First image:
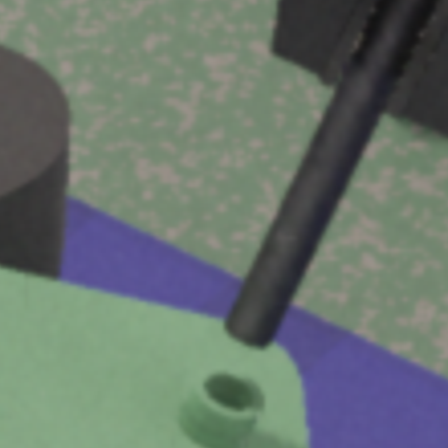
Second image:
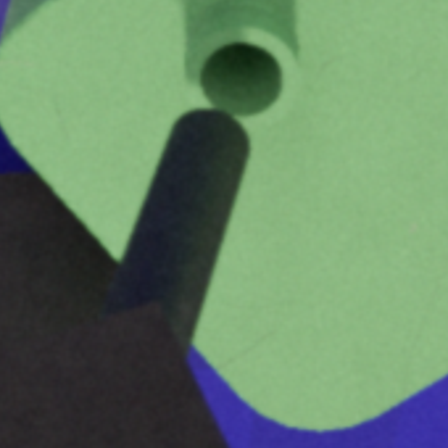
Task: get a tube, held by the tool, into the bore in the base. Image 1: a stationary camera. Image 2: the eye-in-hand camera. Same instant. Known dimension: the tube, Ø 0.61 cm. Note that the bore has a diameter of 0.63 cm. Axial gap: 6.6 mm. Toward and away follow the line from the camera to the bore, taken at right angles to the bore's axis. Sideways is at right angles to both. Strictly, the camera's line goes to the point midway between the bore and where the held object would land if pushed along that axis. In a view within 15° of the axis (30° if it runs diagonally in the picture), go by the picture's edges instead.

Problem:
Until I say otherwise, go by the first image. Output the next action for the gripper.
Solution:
Swing the tube's back end 10° toward the viewer, pivoting on its leading end. Shift the tube 1.1 mm to the right and 2.8 mm toward the viewer. Then push it straight in.

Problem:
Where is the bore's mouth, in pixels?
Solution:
(229,391)

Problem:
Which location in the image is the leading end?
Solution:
(247,334)

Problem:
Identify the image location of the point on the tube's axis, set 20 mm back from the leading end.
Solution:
(316,191)

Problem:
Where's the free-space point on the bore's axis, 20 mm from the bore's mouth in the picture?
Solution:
(292,265)

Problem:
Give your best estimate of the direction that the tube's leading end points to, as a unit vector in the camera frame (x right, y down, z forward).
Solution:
[-0.32, 0.77, 0.56]

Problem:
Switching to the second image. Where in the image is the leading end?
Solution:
(209,143)

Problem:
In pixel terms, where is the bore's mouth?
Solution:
(241,79)

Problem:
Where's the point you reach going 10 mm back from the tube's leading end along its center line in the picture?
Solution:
(183,220)

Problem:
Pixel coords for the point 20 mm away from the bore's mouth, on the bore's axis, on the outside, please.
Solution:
(241,217)

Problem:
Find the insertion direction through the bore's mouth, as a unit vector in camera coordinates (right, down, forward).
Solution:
[0.09, -0.36, 0.93]

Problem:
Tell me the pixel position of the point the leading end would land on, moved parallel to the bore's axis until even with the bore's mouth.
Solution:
(211,101)

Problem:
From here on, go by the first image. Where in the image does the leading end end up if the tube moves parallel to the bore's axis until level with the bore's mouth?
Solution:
(227,374)
